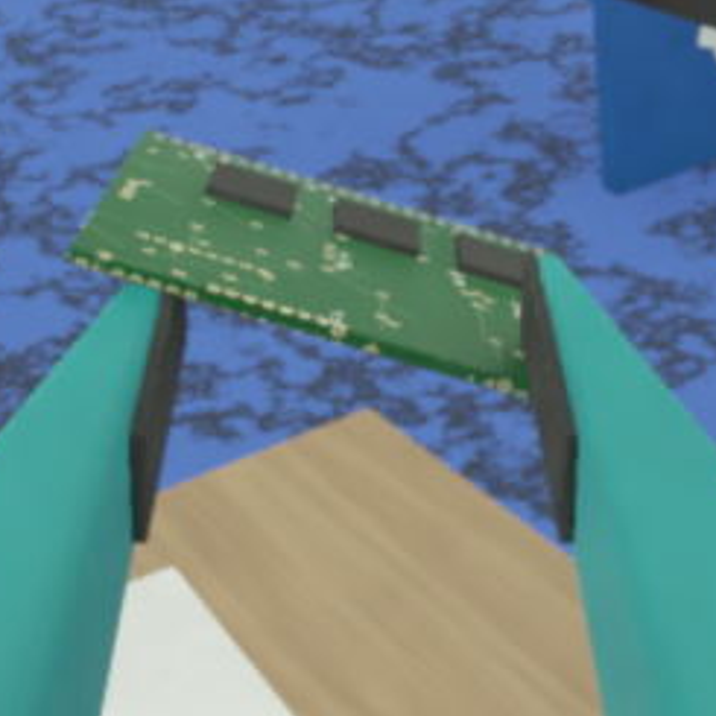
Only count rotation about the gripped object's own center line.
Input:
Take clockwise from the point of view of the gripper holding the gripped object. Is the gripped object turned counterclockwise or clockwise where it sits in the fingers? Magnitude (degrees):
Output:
Clockwise, 17°
